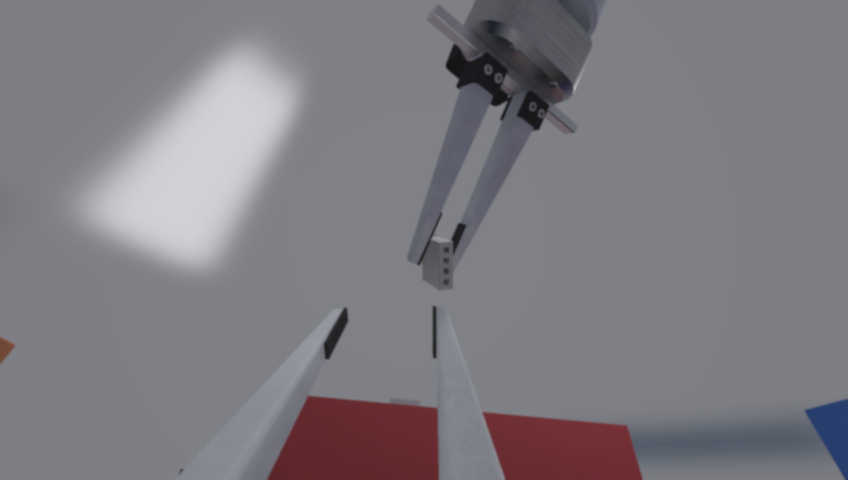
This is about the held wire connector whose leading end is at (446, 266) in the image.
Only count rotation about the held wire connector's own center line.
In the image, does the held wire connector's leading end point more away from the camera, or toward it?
Toward
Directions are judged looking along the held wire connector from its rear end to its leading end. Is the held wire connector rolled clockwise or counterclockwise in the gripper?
Clockwise
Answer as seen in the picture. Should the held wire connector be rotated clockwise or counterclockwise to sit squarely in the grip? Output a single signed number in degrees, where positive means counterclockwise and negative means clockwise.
-26
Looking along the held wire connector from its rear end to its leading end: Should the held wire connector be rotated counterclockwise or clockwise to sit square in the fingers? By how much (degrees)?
Counterclockwise, 26°
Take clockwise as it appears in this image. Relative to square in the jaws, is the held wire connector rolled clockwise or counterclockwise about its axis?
Counterclockwise
